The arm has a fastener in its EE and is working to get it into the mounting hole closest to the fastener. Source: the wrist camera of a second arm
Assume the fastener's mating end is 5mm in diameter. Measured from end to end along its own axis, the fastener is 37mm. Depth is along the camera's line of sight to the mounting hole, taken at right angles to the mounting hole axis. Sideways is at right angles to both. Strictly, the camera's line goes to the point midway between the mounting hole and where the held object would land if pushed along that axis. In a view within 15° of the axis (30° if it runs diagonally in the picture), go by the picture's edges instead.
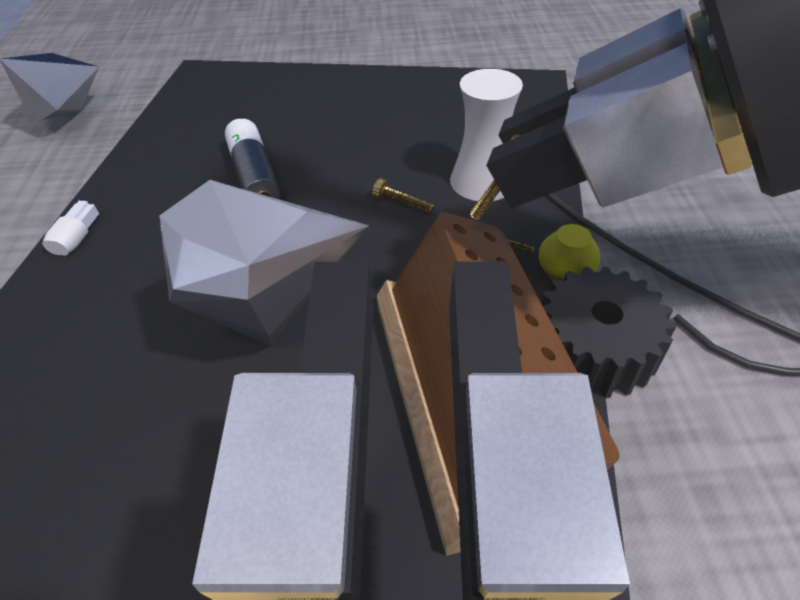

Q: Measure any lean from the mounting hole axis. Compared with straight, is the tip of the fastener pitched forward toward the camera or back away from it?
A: The tip is pitched back away from the camera.
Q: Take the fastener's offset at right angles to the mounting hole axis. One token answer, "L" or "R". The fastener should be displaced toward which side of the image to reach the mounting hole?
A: L
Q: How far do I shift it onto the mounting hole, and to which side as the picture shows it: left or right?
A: 2.1 mm to the left
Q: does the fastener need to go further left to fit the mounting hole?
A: yes
